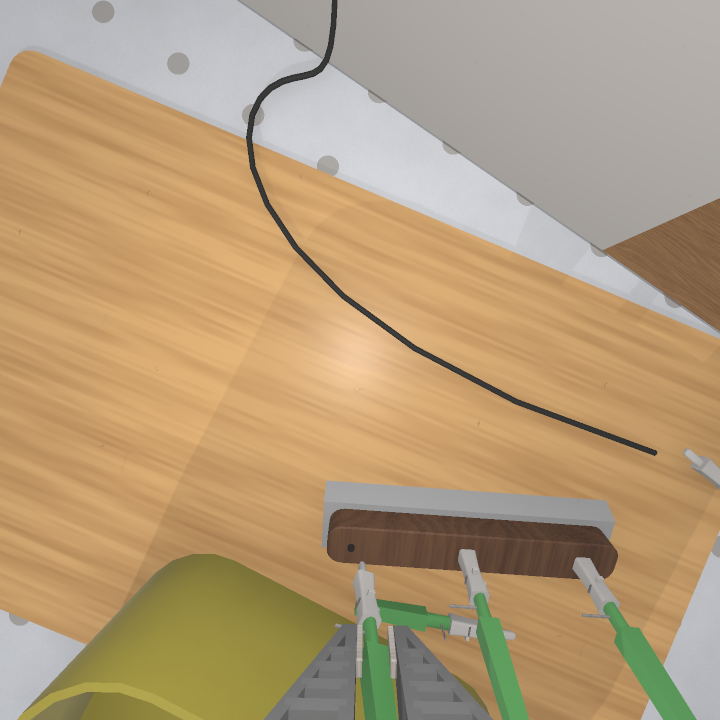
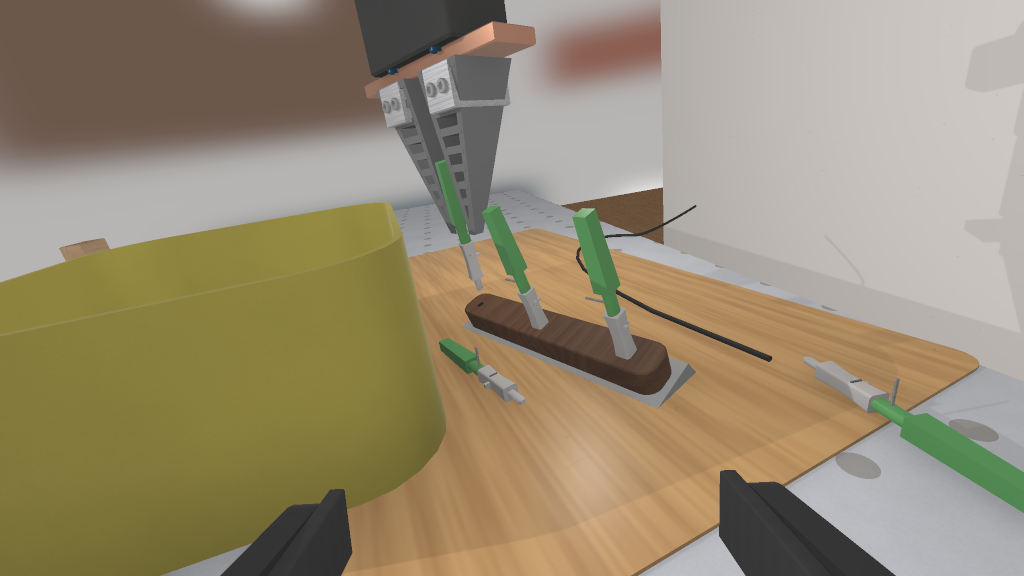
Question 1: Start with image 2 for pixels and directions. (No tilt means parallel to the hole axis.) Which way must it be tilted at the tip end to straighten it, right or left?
right
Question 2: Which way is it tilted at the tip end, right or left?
left
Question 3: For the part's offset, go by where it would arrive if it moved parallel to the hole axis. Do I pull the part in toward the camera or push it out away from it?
Push it out away from the camera, 3 mm.
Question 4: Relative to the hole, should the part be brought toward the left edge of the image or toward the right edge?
It should be brought toward the left edge.
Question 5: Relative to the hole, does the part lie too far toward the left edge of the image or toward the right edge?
It lies too far toward the right edge.
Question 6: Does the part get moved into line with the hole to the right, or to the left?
left
